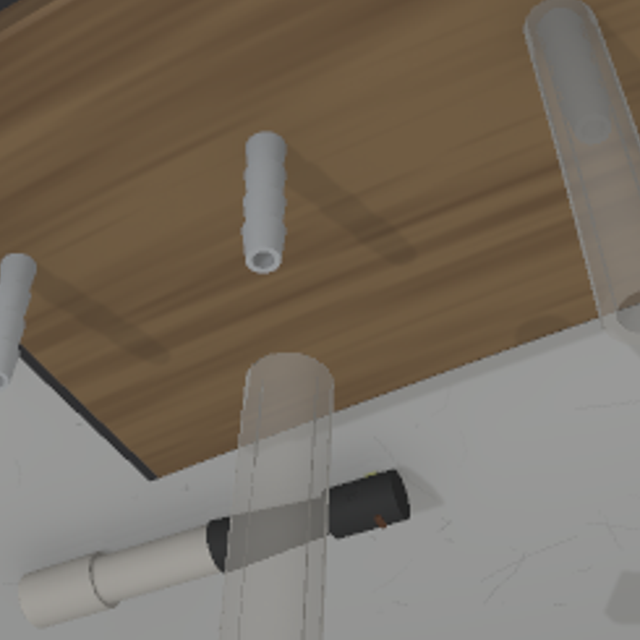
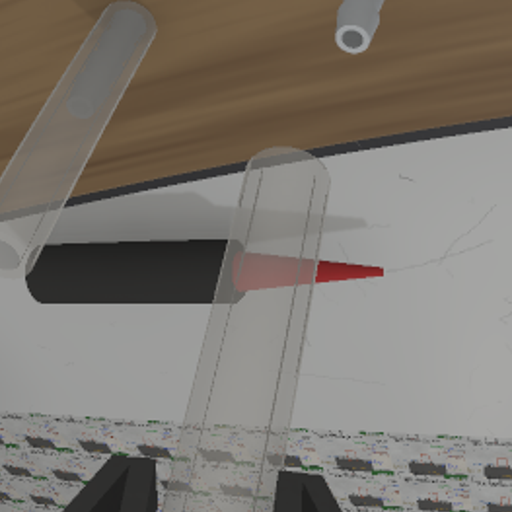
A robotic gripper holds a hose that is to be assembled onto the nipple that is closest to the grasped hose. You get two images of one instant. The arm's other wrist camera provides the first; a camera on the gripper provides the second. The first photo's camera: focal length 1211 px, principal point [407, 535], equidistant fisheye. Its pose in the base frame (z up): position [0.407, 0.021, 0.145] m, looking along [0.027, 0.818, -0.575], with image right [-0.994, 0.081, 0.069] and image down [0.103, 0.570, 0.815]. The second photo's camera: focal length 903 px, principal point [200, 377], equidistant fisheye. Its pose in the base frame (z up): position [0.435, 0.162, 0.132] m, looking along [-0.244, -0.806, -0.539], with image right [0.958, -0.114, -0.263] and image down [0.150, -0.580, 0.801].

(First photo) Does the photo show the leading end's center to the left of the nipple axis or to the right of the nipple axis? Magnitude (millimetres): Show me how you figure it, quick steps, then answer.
Leading end at [289, 381], nipple at [263, 260]
Gap along the axis ≈ 20.7 mm
Pushed straight on, it lands at [289, 237]
Its miss has a component of 25.5 px right
Scale that way ≈ 9.44 px/mm
Offset = 25.5 / 9.44 = 2.7 mm
Answer: 2.7 mm right

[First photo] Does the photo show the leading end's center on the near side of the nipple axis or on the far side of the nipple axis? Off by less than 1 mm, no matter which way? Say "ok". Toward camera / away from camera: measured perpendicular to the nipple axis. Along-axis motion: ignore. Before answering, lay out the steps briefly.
The first photo: leading end at [289, 381], nipple at [263, 260]
The second photo: leading end at [288, 176], nipple at [352, 39]
Let g be the gap along the axis, d the offset away from the first photo's camera, and s the offset to the right in the first photo
s ≈ 2.7 mm
In the first photo it looks 11.3 mm out along the axis: 0.66 g + 0.75 d - 0.01 s = 11.3
In the second photo it looks 14.4 mm out along the axis: 0.56 g - 0.83 d + 0.04 s = 14.4
Solving: g = 20.8 mm, d = -3.2 mm
Answer: near side

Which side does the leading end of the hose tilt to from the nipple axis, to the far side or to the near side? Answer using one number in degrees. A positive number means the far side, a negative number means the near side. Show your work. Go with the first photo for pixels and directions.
If it were straight, the hose would be seen about 47° from end-on
It's seen about 46° from end-on
Its back end leans 47 - 46 = 1° to the near side, so its leading end points to the far side
Answer: 1

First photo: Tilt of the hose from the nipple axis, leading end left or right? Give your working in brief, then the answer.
Leading end at [289, 381]
20 mm back along its center line: [276, 554]
If it were straight, that would be at [292, 558]
The difference has a component of 15.6 px left
At about 12.01 px/mm, that's 15.6 / 12.01 = 1.3 mm
Its back end leans asin(1.3 / 20) = 4° that way, so its leading end points right
Answer: right
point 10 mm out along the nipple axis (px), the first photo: [262, 325]
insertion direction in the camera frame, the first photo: [-0.07, -0.82, 0.57]
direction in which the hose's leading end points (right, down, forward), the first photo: [-0.01, -0.80, 0.60]
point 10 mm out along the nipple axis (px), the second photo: [338, 91]
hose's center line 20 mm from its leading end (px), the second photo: [253, 344]
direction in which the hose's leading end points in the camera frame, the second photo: [0.20, -0.83, 0.52]
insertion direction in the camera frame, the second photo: [0.26, -0.80, 0.54]
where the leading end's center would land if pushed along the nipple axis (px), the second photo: [324, 56]

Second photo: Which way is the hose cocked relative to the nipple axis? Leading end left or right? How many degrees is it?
4 deg left

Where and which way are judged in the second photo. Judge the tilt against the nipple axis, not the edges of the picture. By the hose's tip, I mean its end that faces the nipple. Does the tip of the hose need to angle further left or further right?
Further right
